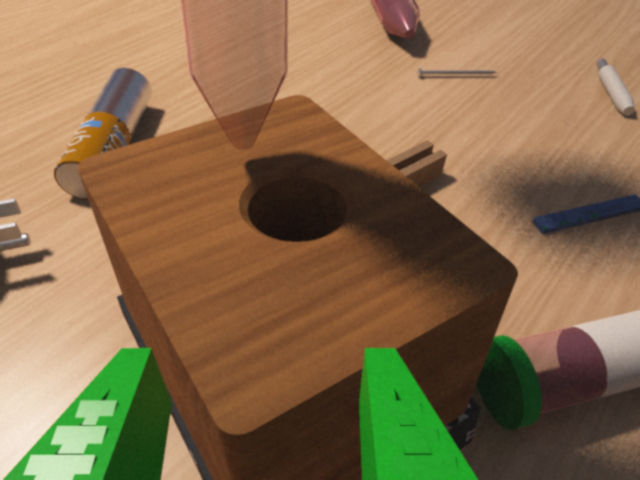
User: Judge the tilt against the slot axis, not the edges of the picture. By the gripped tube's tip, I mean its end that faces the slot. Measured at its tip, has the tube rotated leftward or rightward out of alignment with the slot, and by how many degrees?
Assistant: Leftward, 2°
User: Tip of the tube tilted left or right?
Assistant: Left
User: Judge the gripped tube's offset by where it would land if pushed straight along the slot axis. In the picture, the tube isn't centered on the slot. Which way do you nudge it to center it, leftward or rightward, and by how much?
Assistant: Rightward, 12.9 mm
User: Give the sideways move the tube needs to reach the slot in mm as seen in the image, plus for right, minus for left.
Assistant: +12.9 mm
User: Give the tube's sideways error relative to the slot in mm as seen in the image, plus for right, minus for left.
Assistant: -12.9 mm
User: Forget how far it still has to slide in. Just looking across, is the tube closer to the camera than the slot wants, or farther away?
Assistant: farther away
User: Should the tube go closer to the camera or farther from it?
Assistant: Closer
